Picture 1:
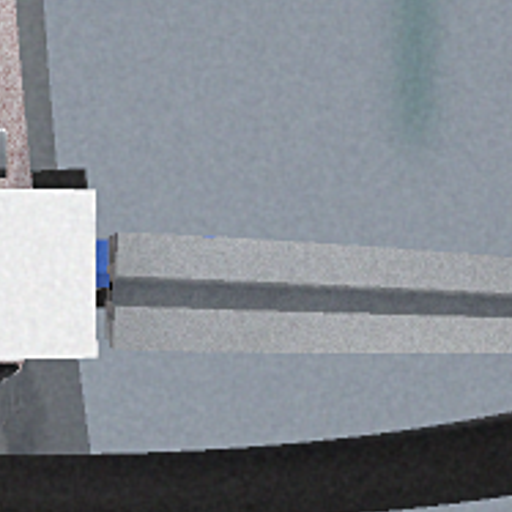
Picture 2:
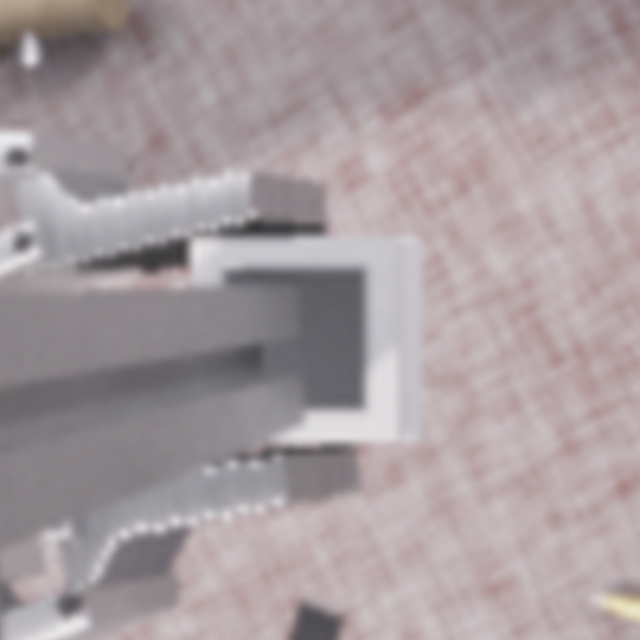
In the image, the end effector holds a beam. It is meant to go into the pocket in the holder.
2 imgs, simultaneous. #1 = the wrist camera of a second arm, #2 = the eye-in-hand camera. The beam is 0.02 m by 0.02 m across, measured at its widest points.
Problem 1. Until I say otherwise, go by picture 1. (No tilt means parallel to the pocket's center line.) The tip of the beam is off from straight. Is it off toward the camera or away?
away

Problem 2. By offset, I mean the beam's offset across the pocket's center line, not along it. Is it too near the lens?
Yes

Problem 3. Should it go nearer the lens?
No

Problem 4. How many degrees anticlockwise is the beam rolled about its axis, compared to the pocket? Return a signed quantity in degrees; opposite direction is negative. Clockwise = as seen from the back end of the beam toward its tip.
3.0

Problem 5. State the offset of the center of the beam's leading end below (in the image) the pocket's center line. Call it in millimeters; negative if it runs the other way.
2.4
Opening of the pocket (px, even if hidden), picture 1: (85, 276)
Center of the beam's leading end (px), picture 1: (110, 288)
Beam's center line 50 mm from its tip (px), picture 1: (360, 298)
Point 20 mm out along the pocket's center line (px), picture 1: (184, 276)
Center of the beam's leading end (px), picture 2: (233, 359)
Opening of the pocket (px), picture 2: (293, 340)
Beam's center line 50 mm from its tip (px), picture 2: (111, 382)
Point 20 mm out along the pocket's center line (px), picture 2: (269, 339)
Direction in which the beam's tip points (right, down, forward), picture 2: [0.14, -0.15, 0.98]
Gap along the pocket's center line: 3.7 mm
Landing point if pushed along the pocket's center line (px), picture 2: (237, 358)
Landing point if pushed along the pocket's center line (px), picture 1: (90, 288)
